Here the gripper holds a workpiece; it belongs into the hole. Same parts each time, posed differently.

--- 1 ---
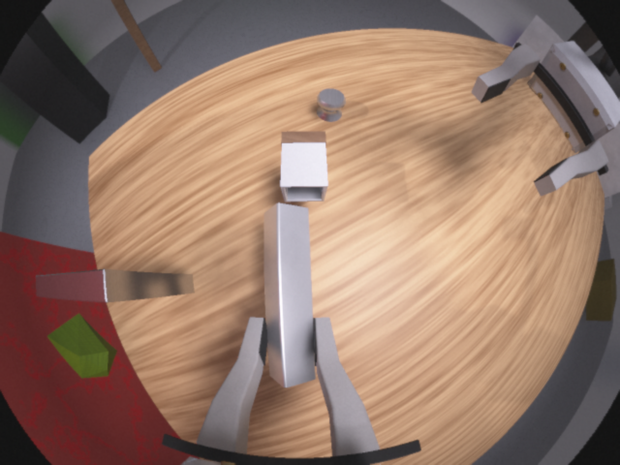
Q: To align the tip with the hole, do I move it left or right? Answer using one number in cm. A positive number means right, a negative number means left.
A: +1.07
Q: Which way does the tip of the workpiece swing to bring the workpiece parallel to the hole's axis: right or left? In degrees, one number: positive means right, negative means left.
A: +1
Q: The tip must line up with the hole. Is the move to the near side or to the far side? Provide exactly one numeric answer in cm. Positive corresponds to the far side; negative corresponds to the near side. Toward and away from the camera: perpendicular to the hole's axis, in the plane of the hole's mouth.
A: -0.33
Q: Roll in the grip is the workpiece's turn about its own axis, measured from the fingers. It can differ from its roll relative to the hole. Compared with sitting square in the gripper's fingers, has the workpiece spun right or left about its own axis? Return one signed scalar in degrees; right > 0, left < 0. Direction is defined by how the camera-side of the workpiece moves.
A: +32
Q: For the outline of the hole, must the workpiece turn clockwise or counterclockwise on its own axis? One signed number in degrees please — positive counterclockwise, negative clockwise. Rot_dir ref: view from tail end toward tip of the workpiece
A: +32
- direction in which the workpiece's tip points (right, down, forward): [-0.04, -0.98, 0.22]

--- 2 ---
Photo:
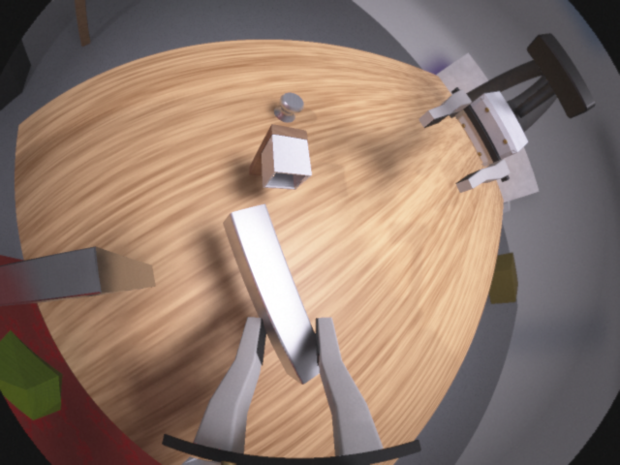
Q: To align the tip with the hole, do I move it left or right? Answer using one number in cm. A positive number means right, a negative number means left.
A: +2.64
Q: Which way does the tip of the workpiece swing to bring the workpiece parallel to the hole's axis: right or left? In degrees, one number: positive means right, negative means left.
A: +15
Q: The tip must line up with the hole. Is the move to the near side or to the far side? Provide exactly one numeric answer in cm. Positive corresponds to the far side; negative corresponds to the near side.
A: +2.03
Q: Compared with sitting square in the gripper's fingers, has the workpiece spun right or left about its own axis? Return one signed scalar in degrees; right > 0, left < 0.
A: +34
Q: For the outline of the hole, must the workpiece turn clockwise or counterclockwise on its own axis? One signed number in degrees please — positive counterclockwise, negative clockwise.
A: +5
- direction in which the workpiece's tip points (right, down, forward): [-0.35, -0.94, 0.00]

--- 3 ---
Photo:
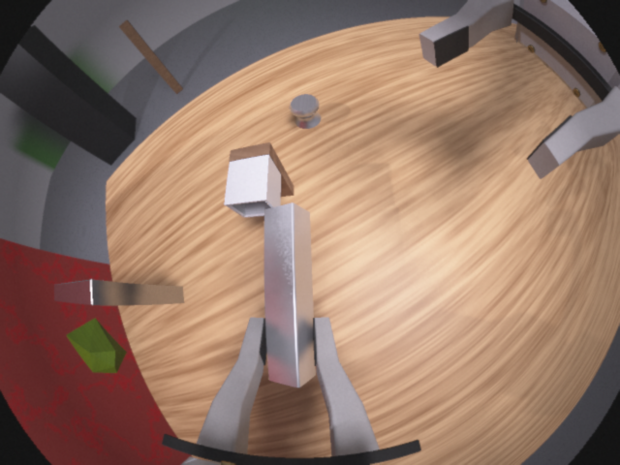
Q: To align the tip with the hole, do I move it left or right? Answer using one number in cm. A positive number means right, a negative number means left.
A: -1.98
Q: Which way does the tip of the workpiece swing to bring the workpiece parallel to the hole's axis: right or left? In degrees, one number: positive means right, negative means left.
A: 0
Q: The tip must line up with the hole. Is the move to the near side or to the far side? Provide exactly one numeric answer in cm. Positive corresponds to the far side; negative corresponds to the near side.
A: -0.07
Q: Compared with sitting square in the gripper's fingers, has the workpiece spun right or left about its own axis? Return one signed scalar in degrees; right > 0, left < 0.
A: -29
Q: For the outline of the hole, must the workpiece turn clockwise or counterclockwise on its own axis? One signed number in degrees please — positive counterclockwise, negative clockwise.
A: -19
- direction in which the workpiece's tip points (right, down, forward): [-0.03, -0.97, 0.23]

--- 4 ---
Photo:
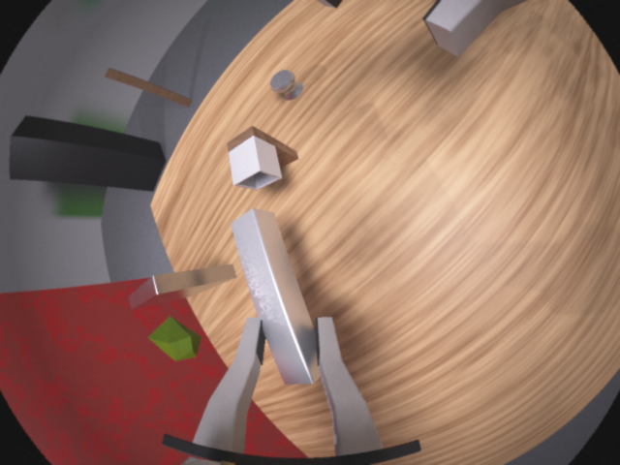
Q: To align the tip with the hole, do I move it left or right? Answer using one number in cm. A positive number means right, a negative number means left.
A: +0.79
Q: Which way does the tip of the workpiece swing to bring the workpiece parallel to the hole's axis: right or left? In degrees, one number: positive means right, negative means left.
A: +4
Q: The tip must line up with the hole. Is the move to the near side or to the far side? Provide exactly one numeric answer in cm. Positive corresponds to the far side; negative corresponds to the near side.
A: +1.58
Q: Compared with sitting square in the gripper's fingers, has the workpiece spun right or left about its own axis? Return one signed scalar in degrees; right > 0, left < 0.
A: -31
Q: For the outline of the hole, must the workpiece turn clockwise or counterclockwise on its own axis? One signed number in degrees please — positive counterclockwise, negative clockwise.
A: 0
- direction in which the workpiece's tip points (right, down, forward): [-0.33, -0.91, 0.23]

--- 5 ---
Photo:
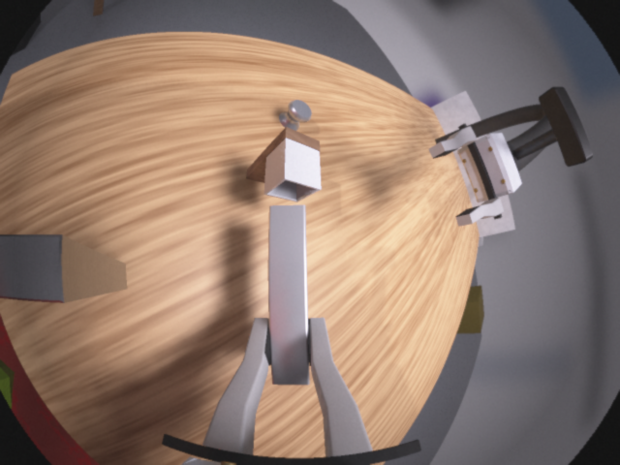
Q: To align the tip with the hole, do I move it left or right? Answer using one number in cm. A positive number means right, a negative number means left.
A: +0.18
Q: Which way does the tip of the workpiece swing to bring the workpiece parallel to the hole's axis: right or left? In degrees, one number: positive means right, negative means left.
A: 0
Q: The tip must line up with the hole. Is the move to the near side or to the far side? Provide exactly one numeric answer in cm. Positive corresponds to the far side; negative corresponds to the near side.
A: -0.06
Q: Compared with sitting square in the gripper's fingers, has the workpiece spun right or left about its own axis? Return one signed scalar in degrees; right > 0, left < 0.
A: 0
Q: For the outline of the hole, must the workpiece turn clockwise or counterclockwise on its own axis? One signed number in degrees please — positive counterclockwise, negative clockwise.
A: -36
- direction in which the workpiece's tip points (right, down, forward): [-0.02, -0.97, 0.23]

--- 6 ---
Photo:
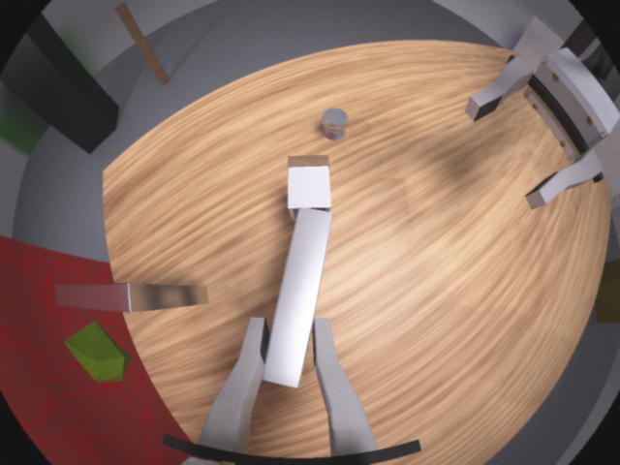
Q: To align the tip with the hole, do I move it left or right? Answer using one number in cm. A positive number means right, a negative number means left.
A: -0.37
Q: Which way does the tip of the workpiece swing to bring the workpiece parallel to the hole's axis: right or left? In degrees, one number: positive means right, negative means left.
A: -12
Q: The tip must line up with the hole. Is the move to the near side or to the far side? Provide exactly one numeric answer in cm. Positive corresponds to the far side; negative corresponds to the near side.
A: +0.44
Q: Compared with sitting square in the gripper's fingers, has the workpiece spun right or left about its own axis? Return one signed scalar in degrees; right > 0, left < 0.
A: -2
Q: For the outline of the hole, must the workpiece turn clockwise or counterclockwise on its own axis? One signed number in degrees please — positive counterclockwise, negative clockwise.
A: 0
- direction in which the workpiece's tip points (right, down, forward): [0.20, -0.93, 0.32]

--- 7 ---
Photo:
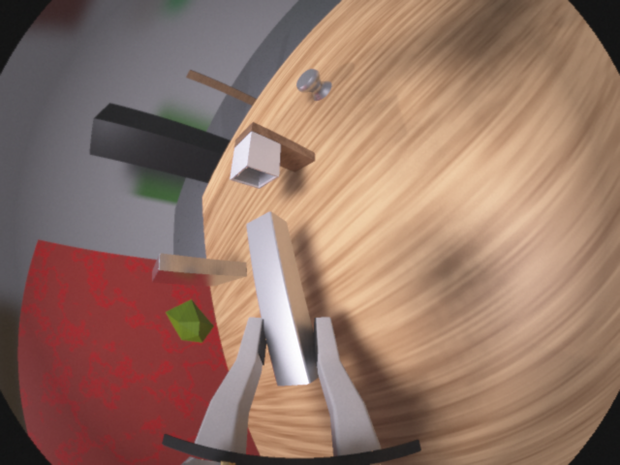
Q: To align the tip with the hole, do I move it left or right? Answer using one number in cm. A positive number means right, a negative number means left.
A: -1.05
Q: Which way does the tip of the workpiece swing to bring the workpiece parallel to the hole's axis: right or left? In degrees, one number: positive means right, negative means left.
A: +9
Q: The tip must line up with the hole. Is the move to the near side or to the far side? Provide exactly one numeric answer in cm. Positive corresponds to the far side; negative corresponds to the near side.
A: -0.22
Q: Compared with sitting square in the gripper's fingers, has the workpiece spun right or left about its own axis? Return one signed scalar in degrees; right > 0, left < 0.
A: -27
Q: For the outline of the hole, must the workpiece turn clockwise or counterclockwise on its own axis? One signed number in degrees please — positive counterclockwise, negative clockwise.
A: +21
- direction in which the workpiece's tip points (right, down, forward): [-0.24, -0.87, 0.43]

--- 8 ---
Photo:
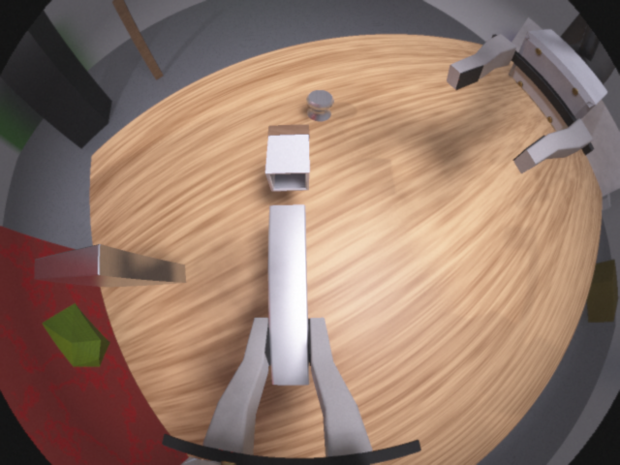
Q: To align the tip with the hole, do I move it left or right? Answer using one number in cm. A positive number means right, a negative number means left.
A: 0.00
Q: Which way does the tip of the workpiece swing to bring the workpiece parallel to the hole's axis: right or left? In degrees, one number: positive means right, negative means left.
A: 0
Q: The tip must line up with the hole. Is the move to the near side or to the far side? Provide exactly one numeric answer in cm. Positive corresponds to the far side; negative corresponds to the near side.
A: 0.00
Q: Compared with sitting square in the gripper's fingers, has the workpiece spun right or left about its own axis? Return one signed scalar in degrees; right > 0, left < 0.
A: 0
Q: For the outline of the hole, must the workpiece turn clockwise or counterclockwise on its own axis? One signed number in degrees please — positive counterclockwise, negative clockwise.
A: 0
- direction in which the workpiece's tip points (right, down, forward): [-0.02, -0.97, 0.23]
